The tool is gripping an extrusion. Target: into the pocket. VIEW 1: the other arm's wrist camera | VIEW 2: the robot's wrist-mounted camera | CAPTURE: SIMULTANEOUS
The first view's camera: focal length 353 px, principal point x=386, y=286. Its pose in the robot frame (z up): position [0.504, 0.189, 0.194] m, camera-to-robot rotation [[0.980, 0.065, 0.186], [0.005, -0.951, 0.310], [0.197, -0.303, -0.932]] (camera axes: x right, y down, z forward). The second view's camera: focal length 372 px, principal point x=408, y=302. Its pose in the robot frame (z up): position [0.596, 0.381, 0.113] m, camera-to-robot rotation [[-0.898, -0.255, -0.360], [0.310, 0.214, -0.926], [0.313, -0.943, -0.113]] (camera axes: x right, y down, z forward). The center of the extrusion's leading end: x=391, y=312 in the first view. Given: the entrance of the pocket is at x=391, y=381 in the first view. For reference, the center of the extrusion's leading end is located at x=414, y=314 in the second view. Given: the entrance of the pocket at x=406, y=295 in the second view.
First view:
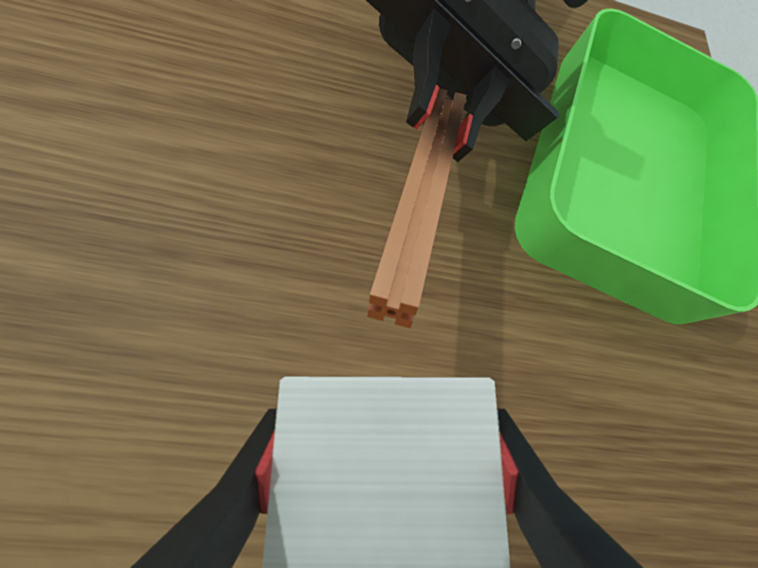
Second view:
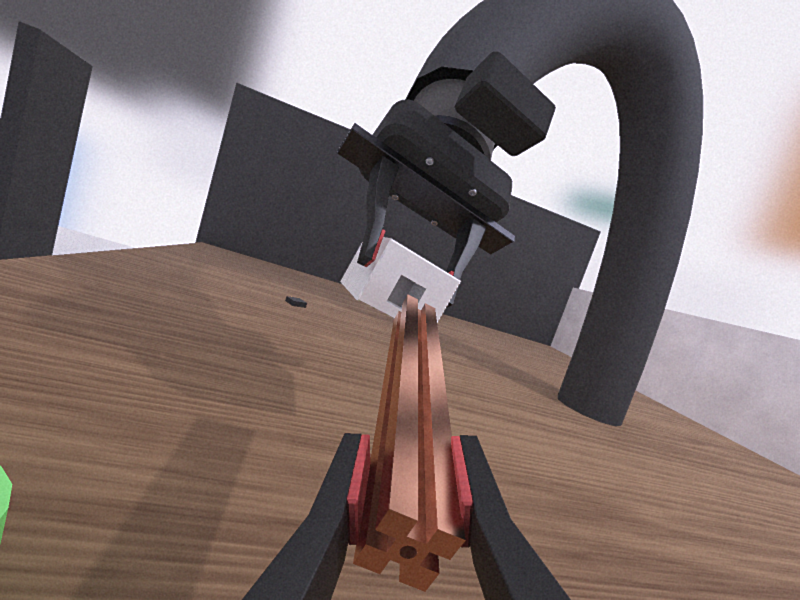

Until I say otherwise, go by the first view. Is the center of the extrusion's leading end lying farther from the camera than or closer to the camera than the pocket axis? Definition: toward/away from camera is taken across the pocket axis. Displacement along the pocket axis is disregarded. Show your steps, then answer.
The first view: tip at x=391, y=312, pocket at x=391, y=381
The second view: tip at x=414, y=314, pocket at x=406, y=295
Let g be the gap along the axis, d the offset away from the first view's camera, and s the offset to the right in the first view
s ≈ -0.1 mm
In the first view it looks 21.2 mm out along the axis: 1.0 g - 0.05 d = 21.2
In the second view it looks 5.8 mm across the axis (down is positive): 1.0 d + 0.05 s = 5.8
Solving: g = 21.5 mm, d = 5.8 mm
Answer: Farther
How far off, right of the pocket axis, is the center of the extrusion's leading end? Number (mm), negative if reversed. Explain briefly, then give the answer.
Tip at x=391, y=312, pocket at x=391, y=381
Gap along the axis ≈ 21.4 mm
Pushed straight in, it lands at x=391, y=382
Its miss has a component of 0.2 px left
Scale that way ≈ 3.46 px/mm
Offset = 0.2 / 3.46 = 0.1 mm
Answer: -0.1
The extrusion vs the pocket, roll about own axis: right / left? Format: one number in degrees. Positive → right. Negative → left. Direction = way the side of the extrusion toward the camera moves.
5
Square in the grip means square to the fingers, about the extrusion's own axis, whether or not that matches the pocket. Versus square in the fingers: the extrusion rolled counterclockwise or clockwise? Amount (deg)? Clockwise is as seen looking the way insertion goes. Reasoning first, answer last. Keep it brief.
Across its tip, its midline runs from x=368, y=306 to x=414, y=318
Square in the fingers, that would run from x=371, y=301 to x=410, y=322
So it's rolled about 27° clockwise
Answer: Clockwise, 27°
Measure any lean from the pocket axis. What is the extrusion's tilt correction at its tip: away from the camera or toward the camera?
The tip needs 16° away from the camera.
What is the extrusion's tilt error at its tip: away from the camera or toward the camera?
The tip is off by 16° toward the camera.
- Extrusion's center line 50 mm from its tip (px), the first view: x=420, y=203
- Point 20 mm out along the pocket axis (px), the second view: x=419, y=303
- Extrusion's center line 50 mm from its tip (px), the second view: x=413, y=363
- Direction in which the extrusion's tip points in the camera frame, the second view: [0.02, -0.32, 0.95]
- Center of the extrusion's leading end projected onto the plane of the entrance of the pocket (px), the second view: x=401, y=304
